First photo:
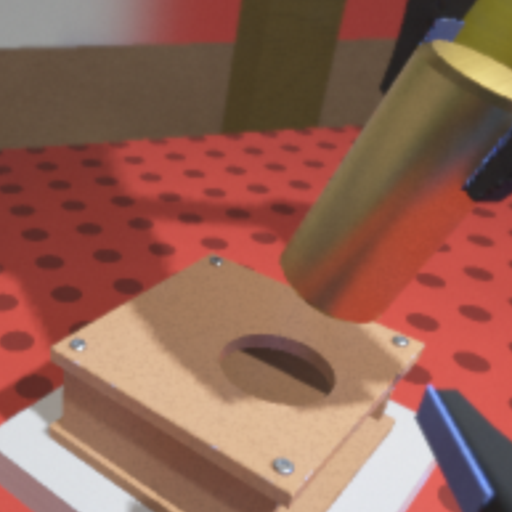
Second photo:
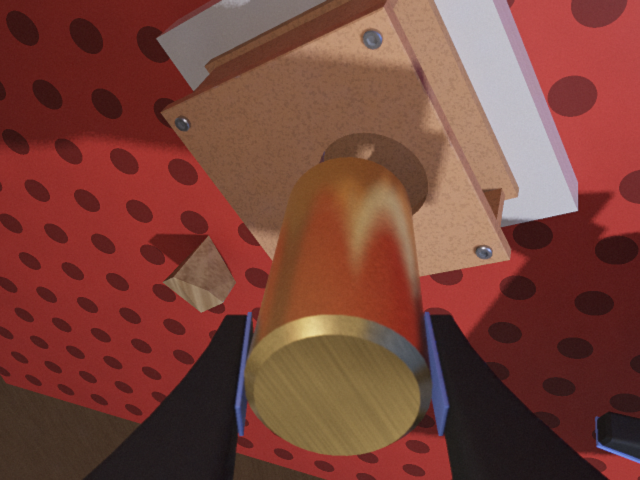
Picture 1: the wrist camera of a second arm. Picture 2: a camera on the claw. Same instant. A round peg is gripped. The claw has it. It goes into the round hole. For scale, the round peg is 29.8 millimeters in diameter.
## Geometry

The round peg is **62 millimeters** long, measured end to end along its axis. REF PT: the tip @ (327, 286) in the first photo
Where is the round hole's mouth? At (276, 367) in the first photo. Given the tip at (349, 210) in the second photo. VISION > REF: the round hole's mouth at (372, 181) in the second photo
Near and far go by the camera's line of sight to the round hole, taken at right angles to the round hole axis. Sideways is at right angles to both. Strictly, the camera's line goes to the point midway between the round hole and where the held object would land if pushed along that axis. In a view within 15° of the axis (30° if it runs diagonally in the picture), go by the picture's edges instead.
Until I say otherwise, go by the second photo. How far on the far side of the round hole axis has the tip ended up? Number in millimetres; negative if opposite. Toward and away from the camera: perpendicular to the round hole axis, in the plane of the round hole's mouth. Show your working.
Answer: The second photo: tip at (349, 210), round hole at (372, 181)
The first photo: tip at (327, 286), round hole at (276, 367)
Let g be the gap along the axis, d the offset away from the second photo's camera, and s the offset to the right in the second photo
s ≈ -2.5 mm
In the second photo it looks 8.7 mm out along the axis: 0.64 g + 0.77 d + 0.01 s = 8.7
In the first photo it looks 23.7 mm out along the axis: 0.81 g - 0.22 d - 0.55 s = 23.7
Solving: g = 25.0 mm, d = -9.4 mm
=> -9.4
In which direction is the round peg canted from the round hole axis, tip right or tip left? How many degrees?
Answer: 9 degrees left
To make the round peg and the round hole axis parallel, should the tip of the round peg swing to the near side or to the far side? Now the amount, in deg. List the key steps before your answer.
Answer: If it were straight, the round peg would be seen about 43° from end-on
It's seen about 28° from end-on
Its back end leans 43 - 28 = 15° to the near side, so its tip points to the far side
=> 15 degrees to the near side
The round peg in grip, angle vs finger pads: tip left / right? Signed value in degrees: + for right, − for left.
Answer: 4
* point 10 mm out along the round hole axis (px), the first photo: (283, 338)
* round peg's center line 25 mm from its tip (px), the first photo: (383, 212)
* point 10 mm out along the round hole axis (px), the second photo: (363, 202)
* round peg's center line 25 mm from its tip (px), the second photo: (345, 267)
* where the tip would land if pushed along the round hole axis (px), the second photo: (374, 152)
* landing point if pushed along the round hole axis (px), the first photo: (307, 362)
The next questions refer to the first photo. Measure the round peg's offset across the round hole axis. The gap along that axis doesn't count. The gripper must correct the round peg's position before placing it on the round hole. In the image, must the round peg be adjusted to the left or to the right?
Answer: To the left
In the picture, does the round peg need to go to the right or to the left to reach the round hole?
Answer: It needs to go to the left.
